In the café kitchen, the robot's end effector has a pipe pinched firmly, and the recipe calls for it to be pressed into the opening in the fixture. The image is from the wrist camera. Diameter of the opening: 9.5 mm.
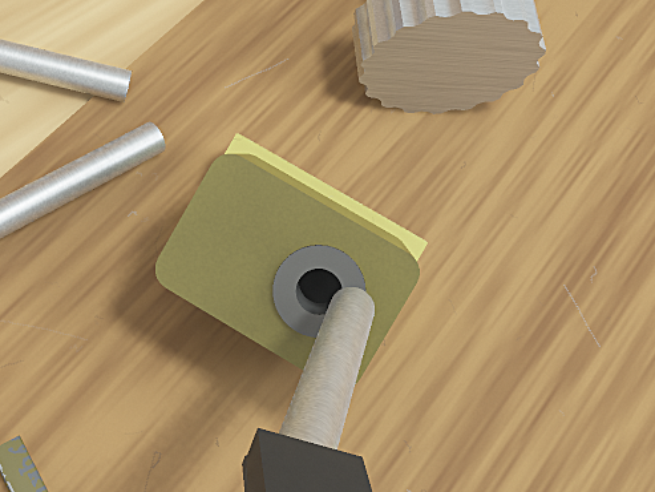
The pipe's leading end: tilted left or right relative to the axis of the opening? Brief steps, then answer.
Leading end at (352,308)
50 mm back along its center line: (313,423)
If it were straight, that would be at (357,356)
The difference has a component of 43.5 px left
At about 6.75 px/mm, that's 43.5 / 6.75 = 6.4 mm
Its tail end leans asin(6.4 / 50) = 7° that way, so its leading end points right
Answer: Right
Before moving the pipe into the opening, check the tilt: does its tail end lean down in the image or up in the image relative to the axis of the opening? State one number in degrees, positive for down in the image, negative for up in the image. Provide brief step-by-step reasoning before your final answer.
Leading end at (352,308)
50 mm back along its center line: (313,423)
If it were straight, that would be at (357,356)
The difference has a component of 70.9 px down in the image
At about 6.69 px/mm, that's 70.9 / 6.69 = 10.6 mm
Its tail end leans asin(10.6 / 50) = 12° that way, so its leading end points up in the image
Answer: +12
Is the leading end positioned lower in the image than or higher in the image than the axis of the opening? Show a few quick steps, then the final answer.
Leading end at (352,308), opening at (319,291)
Gap along the axis ≈ 8.7 mm
Pushed straight in, it lands at (351,302)
Its miss has a component of 9.7 px down in the image
Scale that way ≈ 4.92 px/mm
Offset = 9.7 / 4.92 = 2.0 mm
Answer: Lower
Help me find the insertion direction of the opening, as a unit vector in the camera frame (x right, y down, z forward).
[0.15, 0.00, 0.99]
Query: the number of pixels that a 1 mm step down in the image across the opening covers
4.9
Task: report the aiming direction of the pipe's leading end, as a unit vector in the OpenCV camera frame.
[0.27, -0.21, 0.94]
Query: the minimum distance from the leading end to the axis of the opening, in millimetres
6.9
